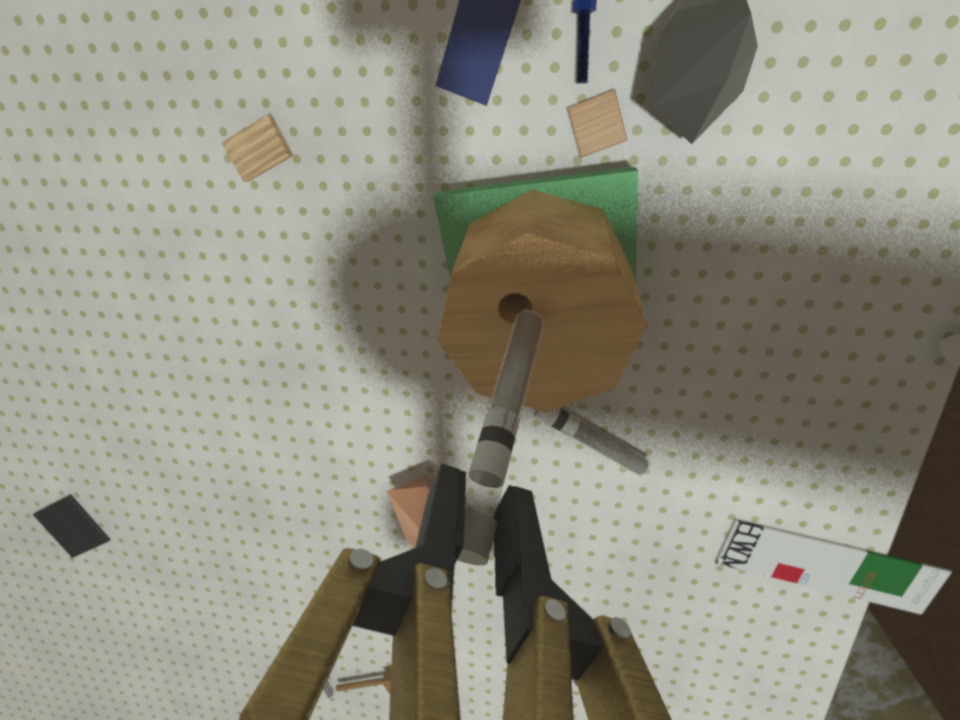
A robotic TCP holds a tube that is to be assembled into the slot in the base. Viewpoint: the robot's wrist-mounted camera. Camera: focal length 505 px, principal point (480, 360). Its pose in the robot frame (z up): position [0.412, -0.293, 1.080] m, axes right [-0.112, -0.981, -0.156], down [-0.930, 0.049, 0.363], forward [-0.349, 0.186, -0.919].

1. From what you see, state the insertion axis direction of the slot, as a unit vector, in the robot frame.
[0.25, 0.00, -0.97]

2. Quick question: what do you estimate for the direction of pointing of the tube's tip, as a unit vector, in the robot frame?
[0.49, -0.19, -0.85]

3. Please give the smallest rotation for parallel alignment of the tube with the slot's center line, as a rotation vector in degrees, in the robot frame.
[11, 15, 3]

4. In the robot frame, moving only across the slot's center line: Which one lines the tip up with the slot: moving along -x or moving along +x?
+x

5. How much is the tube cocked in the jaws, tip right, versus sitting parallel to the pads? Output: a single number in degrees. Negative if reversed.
5

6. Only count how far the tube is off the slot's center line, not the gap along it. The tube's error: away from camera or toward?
Away from the camera.

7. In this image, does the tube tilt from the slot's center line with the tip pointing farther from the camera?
no

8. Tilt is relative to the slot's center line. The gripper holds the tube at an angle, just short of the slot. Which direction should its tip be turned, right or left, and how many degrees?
Left, 8 degrees

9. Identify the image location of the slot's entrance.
(515, 309)

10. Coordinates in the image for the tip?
(530, 318)

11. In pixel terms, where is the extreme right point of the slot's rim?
(532, 311)

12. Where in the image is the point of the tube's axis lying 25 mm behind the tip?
(515, 373)

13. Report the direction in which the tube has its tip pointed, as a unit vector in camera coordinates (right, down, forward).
[0.26, -0.77, 0.58]

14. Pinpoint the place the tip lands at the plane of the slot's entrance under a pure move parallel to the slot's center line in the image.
(531, 313)
